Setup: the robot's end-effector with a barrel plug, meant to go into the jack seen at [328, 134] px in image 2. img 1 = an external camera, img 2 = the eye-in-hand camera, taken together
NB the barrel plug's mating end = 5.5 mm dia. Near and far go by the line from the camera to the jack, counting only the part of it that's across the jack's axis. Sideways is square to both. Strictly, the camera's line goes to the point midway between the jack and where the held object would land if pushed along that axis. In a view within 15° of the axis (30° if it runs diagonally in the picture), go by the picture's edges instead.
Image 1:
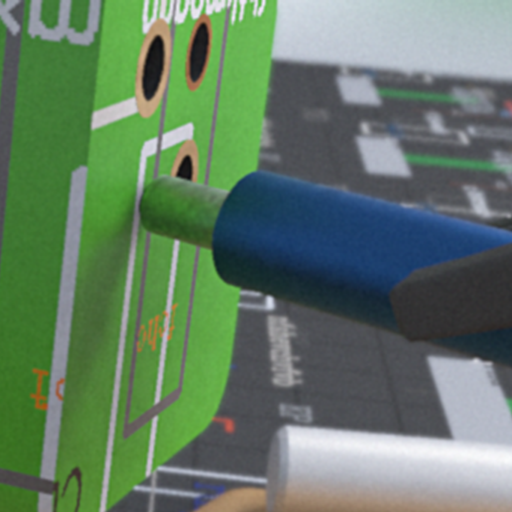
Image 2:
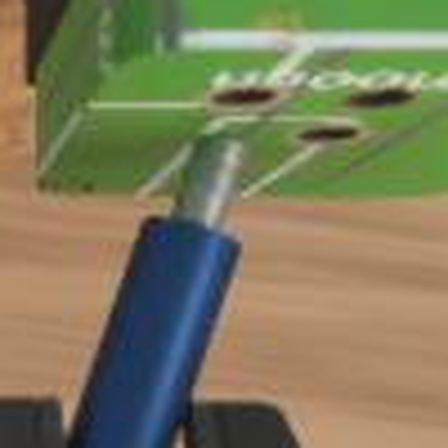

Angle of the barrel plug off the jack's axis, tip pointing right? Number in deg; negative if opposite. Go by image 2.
+18
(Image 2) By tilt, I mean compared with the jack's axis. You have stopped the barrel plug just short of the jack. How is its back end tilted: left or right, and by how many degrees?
Left, 18°
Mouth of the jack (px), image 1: (182, 185)
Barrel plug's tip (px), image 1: (152, 202)
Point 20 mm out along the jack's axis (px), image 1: (386, 218)
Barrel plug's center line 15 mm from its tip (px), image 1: (285, 238)
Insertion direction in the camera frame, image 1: [-0.88, -0.21, 0.43]
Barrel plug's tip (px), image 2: (224, 139)
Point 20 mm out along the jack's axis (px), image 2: (334, 320)
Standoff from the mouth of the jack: 0.8 mm
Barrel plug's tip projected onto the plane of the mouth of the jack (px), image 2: (223, 132)
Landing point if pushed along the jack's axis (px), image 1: (144, 200)
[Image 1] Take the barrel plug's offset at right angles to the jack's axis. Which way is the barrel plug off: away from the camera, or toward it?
toward
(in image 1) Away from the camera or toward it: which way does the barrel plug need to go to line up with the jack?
away
